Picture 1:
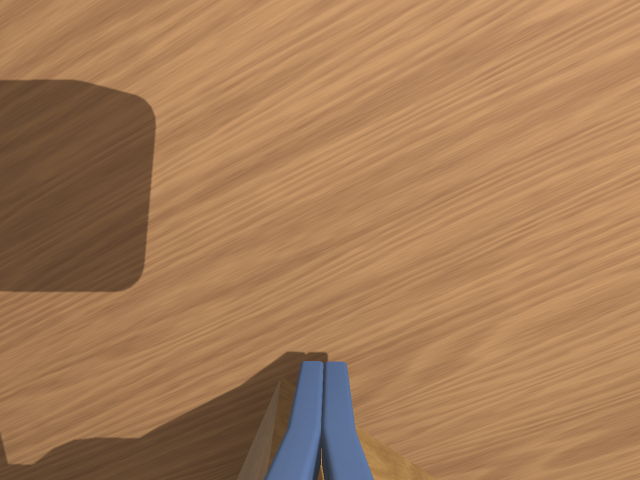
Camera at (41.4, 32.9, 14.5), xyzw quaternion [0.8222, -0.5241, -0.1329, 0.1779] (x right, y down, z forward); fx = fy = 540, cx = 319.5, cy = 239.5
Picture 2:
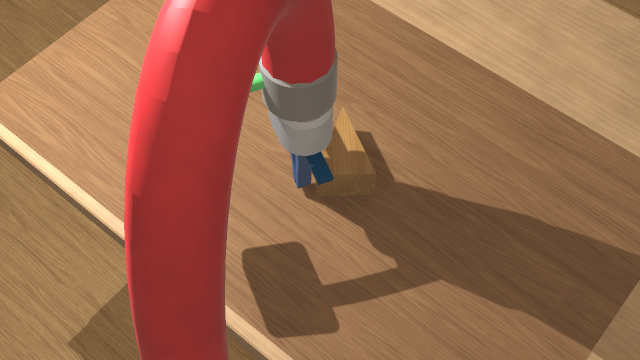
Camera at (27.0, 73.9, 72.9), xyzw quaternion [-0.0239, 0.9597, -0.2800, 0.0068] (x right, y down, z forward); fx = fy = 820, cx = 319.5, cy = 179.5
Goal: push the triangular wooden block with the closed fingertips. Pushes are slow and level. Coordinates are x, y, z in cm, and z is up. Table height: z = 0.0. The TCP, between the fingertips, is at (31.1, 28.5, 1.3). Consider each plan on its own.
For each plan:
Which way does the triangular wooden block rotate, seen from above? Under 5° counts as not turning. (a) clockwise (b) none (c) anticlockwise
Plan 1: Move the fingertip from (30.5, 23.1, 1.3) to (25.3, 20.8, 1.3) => a
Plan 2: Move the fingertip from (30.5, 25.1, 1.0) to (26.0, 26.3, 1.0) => a
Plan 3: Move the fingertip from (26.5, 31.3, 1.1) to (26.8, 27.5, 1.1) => b
